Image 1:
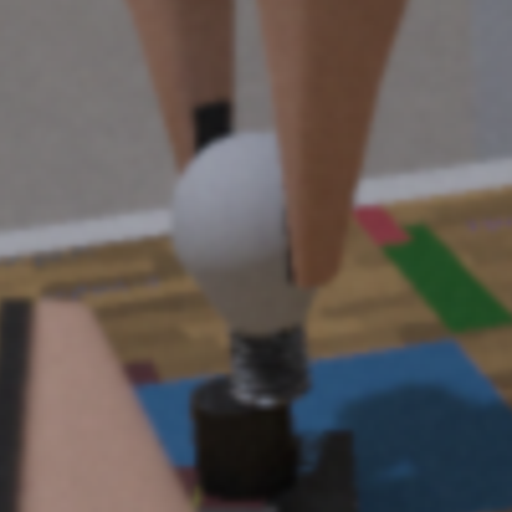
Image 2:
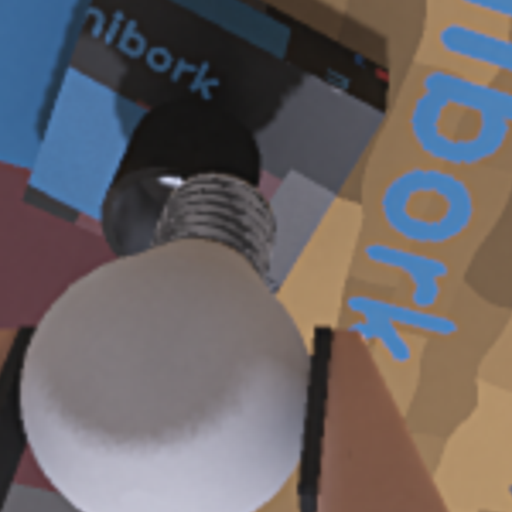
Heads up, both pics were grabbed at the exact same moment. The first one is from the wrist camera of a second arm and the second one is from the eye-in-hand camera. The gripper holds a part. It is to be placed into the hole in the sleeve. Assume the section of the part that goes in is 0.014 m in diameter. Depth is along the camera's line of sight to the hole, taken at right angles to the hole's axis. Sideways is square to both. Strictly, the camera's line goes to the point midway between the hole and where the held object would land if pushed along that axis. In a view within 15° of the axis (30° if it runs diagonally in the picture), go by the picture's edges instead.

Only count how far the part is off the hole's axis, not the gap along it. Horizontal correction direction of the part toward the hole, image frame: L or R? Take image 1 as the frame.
L

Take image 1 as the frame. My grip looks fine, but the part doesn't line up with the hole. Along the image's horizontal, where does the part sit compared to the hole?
To the right of it.

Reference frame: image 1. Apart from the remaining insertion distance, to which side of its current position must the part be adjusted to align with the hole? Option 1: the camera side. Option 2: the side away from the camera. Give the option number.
2

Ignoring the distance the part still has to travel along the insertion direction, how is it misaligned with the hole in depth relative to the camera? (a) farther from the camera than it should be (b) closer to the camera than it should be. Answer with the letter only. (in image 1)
b

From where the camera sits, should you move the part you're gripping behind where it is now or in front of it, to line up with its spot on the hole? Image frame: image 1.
Behind
